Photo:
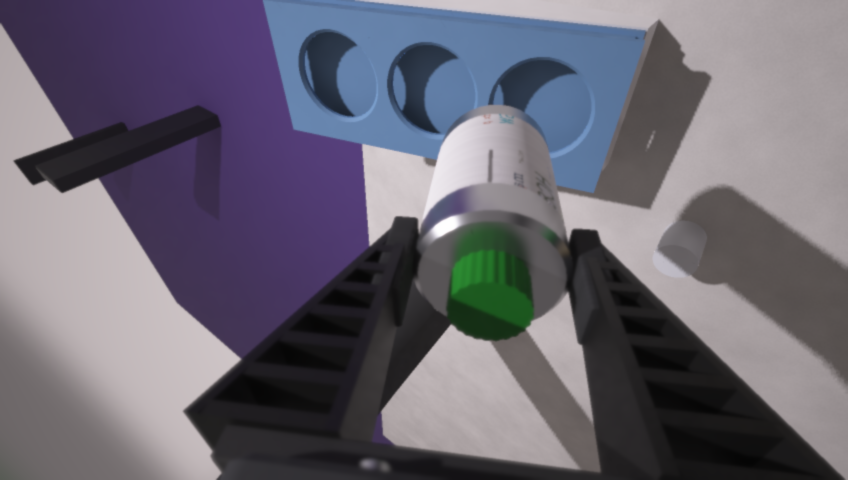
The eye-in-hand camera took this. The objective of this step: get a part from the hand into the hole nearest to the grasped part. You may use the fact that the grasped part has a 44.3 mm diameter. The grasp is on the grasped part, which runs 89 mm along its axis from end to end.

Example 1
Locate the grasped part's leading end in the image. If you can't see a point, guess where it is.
(492, 155)

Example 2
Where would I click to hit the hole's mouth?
(538, 112)

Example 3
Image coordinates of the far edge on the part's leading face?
(475, 193)

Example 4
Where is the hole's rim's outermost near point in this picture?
(563, 65)

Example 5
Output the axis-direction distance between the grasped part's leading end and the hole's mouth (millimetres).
65.8 mm

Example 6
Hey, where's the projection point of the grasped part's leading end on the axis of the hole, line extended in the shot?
(509, 174)

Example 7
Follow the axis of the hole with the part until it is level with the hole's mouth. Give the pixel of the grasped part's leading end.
(525, 96)

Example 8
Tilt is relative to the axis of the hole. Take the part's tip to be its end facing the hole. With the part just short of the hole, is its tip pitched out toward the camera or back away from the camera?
Back away from the camera

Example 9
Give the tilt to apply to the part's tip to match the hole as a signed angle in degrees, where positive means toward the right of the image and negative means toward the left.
+13°

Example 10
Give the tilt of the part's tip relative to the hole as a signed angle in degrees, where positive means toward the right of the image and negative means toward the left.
-13°

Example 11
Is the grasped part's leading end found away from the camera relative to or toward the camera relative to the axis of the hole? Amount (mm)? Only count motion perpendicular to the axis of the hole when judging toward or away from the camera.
Toward, 4.8 mm

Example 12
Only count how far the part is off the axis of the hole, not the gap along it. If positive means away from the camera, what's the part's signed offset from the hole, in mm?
-4.8 mm
